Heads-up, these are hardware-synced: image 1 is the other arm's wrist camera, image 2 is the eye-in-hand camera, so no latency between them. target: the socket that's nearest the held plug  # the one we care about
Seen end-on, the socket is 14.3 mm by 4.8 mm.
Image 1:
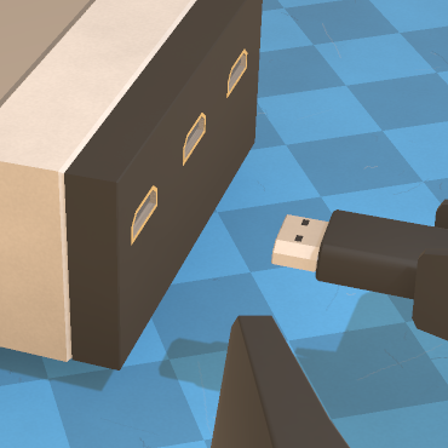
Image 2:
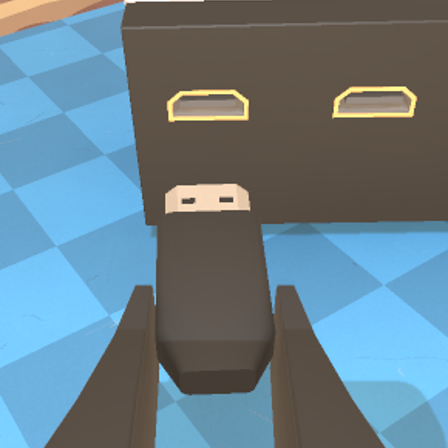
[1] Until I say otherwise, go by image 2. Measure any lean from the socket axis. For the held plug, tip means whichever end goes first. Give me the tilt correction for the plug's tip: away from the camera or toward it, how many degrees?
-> Away from the camera, 1.9°

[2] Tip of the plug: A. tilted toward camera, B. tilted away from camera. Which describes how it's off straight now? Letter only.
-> A

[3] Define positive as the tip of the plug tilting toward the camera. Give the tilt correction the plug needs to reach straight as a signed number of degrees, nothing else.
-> -1.9

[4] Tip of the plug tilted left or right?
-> Left

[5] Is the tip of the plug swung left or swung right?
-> It's swung left.
